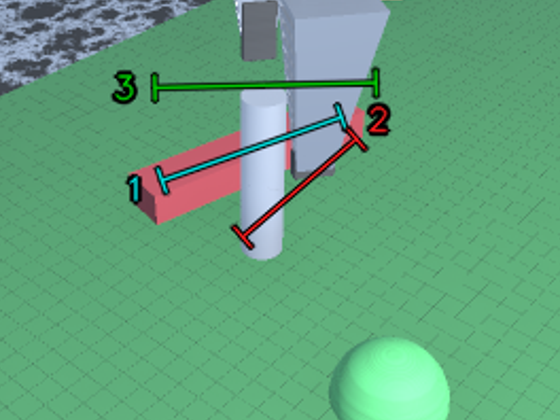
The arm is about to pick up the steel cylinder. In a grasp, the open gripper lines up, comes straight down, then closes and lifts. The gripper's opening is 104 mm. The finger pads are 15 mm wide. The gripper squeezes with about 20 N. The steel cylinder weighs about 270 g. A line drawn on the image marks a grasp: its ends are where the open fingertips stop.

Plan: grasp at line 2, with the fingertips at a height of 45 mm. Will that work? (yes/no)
no
